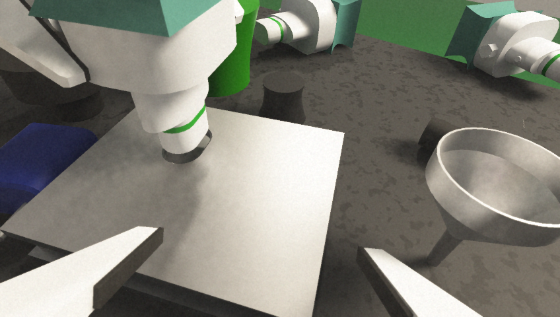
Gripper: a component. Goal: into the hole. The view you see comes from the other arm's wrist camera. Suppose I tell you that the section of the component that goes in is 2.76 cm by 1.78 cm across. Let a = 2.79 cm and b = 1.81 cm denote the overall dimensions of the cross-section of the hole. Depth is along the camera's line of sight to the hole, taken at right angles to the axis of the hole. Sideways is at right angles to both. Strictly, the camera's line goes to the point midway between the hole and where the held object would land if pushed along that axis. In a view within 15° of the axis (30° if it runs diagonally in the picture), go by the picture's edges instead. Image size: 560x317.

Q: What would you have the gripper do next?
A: It's lined up and straight, so push it straight in.
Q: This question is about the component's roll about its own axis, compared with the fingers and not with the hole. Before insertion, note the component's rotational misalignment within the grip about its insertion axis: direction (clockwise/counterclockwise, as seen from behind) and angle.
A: Counterclockwise, 23°
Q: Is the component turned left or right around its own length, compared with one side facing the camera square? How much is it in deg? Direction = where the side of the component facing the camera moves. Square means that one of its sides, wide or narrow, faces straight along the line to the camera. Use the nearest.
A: left, 36°
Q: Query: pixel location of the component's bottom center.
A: (186, 136)
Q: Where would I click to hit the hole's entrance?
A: (187, 143)
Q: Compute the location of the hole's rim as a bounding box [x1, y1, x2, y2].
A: [164, 126, 210, 162]
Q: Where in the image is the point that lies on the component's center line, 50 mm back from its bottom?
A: (162, 32)
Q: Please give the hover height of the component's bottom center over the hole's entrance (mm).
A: 4.6 mm
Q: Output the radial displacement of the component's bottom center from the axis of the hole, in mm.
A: 0.1 mm
